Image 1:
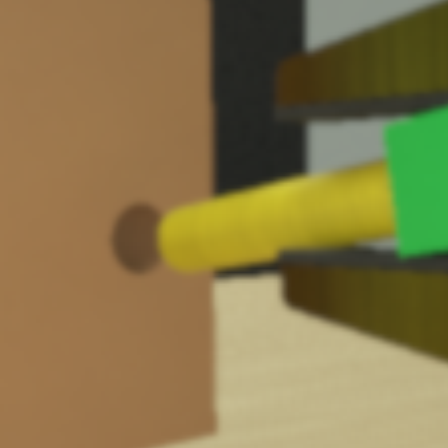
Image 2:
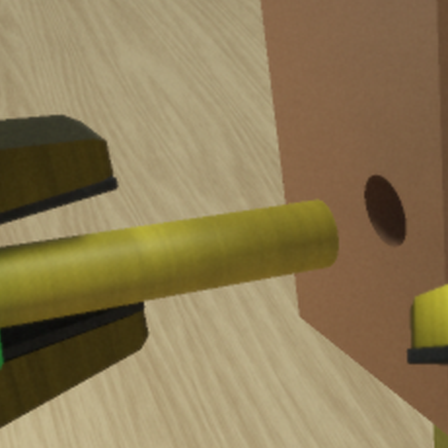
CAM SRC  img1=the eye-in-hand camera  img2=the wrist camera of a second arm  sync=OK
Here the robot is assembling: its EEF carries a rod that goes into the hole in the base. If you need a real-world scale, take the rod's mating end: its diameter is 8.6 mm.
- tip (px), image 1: [185, 240]
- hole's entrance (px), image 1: [141, 238]
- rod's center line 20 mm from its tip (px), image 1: [285, 220]
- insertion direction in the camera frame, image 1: [-0.72, 0.00, 0.69]
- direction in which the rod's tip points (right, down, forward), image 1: [-0.67, 0.14, 0.72]
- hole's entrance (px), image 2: [385, 211]
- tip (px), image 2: [322, 233]
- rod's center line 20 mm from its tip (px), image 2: [174, 258]
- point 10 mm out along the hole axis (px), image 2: [320, 234]
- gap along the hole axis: 10 mm
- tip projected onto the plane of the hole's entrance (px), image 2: [385, 211]
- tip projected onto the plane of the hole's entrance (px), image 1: [141, 238]

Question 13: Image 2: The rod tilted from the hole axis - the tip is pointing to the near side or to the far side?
far side

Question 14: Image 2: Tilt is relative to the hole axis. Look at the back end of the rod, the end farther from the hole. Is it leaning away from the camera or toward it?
Toward it

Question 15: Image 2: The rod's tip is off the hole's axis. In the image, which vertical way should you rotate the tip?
Up

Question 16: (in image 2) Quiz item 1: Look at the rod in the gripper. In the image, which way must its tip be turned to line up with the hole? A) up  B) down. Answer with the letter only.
A
